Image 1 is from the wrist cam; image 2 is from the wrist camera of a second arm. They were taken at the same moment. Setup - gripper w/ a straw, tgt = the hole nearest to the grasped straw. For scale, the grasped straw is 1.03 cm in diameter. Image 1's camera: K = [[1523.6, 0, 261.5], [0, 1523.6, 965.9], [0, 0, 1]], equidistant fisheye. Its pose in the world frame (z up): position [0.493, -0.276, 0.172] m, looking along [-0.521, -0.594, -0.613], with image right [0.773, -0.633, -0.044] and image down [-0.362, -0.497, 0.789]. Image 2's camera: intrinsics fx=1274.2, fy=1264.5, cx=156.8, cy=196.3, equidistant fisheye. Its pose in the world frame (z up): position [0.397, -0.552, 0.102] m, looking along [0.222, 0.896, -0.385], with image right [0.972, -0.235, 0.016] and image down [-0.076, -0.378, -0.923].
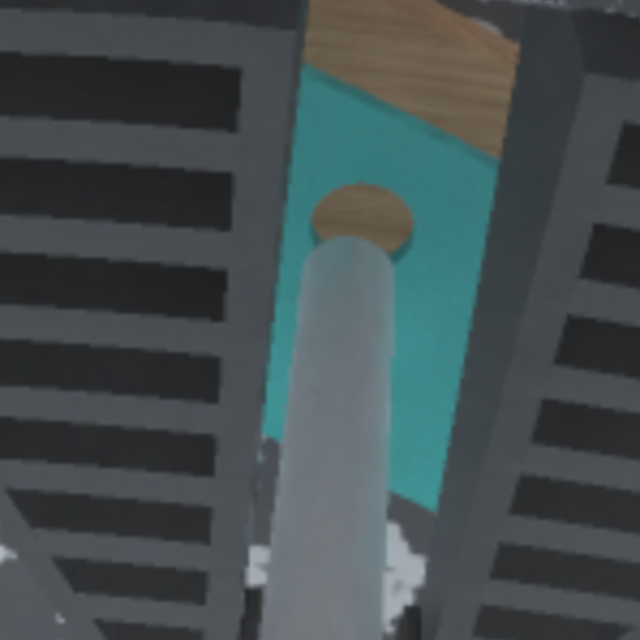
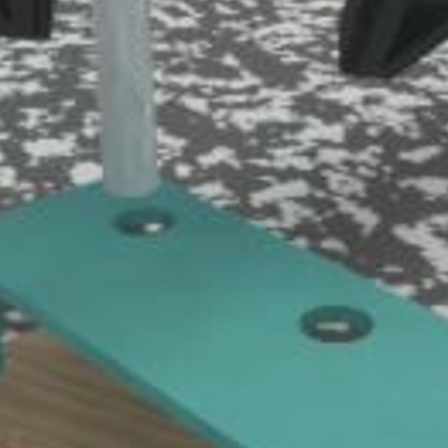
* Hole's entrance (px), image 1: [362, 228]
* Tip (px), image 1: [348, 275]
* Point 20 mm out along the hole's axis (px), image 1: [357, 315]
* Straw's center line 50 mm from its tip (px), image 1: [327, 556]
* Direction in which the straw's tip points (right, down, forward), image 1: [0.08, -0.83, 0.56]
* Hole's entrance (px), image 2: [144, 221]
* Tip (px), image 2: [131, 185]
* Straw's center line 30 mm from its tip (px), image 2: [122, 32]
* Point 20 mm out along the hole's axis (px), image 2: [138, 124]
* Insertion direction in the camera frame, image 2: [0.04, 0.90, 0.43]
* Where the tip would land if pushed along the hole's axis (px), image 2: [133, 224]
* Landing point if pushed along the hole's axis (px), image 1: [350, 241]

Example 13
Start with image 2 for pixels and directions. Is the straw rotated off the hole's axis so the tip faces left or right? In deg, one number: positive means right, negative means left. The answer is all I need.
0.0

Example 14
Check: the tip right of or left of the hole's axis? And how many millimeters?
Left, 2 mm

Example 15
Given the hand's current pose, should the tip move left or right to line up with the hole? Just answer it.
Right

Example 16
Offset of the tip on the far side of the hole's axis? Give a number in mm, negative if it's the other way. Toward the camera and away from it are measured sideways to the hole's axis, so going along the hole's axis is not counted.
-1

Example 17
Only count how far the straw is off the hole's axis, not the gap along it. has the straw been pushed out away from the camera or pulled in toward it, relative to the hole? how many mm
pulled in toward the camera, 1 mm
